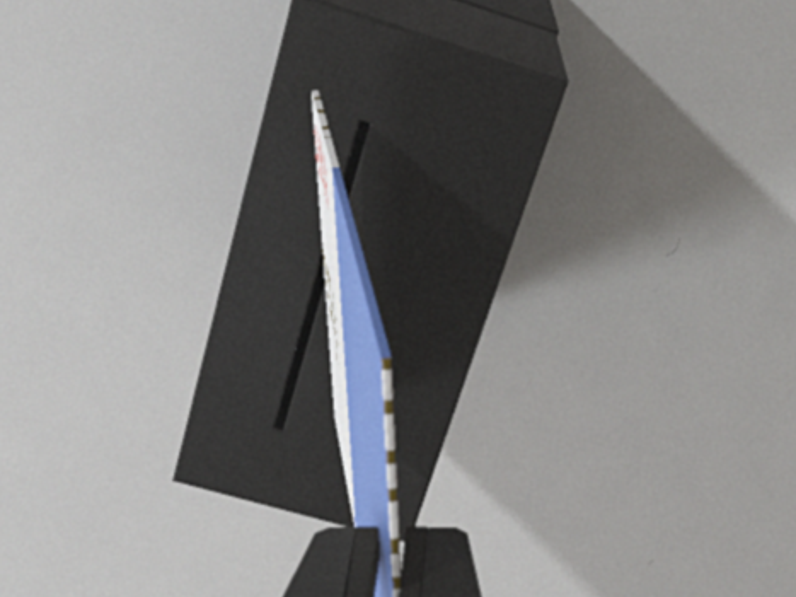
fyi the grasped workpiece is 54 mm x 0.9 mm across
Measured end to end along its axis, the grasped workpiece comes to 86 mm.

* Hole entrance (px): [319, 284]
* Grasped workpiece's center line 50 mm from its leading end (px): [360, 422]
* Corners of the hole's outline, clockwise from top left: [358, 125], [369, 128], [284, 427], [274, 425]
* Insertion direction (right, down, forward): [-0.03, -0.46, 0.89]
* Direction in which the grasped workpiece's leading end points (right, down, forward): [-0.20, -0.49, 0.85]
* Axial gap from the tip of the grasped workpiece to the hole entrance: 5.1 mm
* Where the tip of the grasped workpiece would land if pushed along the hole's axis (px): [330, 252]
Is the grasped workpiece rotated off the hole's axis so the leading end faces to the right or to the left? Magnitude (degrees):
Left, 10°
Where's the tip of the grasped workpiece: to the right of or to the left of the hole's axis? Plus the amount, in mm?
Right, 0.3 mm
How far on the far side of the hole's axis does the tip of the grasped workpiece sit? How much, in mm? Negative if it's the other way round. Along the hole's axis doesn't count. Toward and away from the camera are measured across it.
-5.7
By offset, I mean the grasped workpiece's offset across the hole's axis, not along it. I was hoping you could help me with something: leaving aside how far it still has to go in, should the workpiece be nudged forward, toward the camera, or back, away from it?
back
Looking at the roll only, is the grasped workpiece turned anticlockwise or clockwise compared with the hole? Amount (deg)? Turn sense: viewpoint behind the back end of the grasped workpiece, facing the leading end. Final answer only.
Anticlockwise, 18°
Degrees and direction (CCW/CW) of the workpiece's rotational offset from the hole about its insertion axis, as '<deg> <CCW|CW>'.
18 CCW
